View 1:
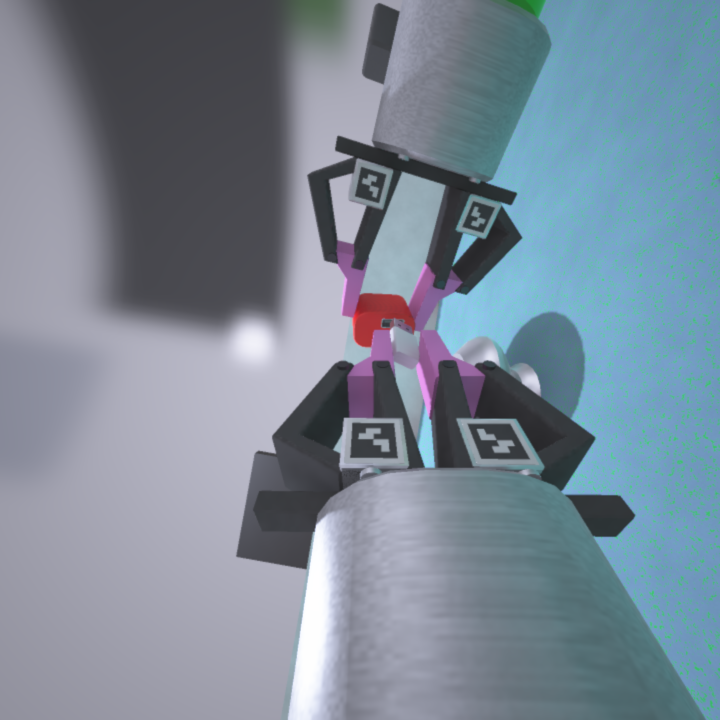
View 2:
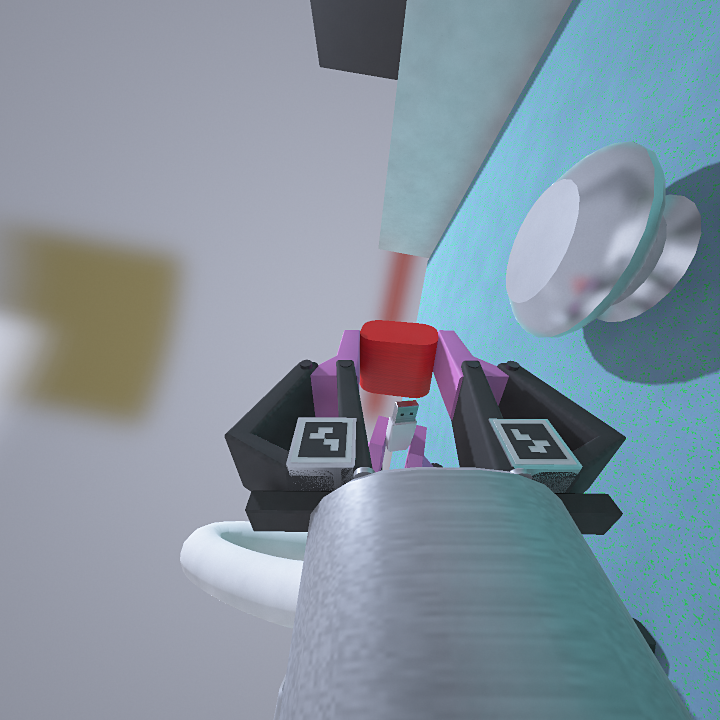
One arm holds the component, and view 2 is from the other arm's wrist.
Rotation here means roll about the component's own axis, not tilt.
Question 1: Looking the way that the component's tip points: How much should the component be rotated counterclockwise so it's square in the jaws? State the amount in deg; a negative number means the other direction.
29

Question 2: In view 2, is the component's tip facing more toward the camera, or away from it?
toward

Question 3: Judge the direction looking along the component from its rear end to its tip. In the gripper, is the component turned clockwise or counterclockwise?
clockwise

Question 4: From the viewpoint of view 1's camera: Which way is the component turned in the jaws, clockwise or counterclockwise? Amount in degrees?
clockwise, 29°

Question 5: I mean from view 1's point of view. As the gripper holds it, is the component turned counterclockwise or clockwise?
clockwise

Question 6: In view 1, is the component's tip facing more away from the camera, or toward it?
away
